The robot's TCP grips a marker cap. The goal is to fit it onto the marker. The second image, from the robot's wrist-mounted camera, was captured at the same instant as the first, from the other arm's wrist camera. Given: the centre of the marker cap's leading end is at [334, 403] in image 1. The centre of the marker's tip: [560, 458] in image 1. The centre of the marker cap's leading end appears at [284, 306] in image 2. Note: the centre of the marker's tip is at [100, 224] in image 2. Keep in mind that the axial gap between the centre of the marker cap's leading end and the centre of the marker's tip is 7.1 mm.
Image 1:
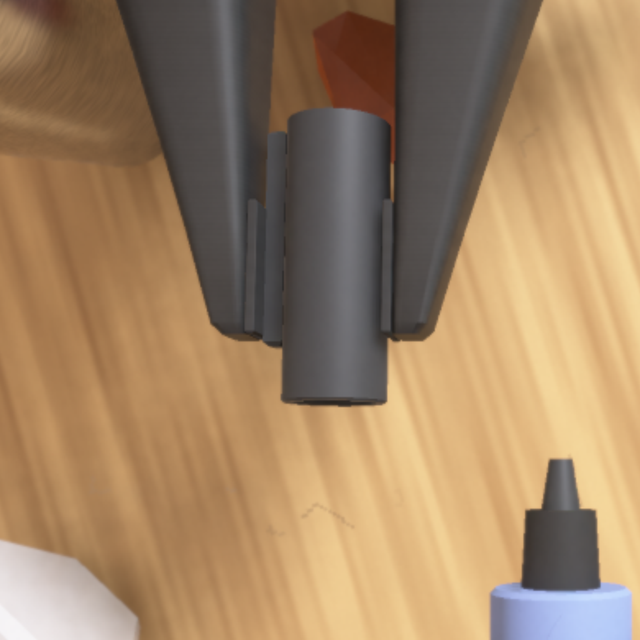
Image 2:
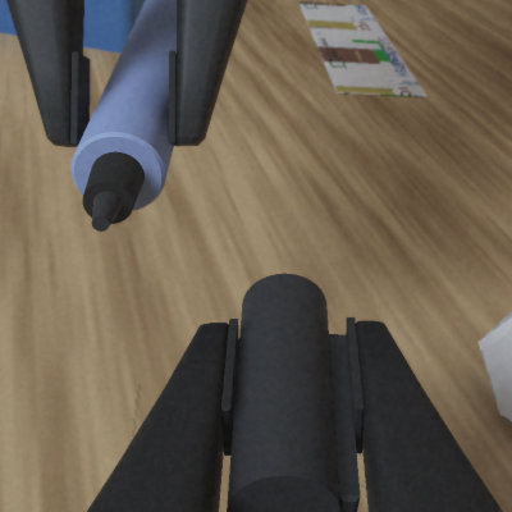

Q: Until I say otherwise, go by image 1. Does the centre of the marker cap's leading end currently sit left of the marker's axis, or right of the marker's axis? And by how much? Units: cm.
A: Left, 2.7 cm

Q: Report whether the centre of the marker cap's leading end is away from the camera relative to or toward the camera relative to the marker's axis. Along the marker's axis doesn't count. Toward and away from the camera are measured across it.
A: Away

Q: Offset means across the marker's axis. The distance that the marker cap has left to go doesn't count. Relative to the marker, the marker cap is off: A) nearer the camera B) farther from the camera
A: B

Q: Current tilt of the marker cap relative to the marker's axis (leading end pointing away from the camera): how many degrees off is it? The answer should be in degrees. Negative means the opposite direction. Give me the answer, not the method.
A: 0

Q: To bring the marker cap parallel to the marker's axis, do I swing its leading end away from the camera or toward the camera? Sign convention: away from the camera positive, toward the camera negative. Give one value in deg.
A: 0
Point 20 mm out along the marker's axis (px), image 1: [560, 285]
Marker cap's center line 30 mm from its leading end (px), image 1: [339, 168]
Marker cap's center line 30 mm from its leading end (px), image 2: [283, 472]
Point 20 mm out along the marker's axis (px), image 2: [69, 312]
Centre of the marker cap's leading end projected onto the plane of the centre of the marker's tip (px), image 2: [284, 276]
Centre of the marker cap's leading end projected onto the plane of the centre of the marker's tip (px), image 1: [333, 460]
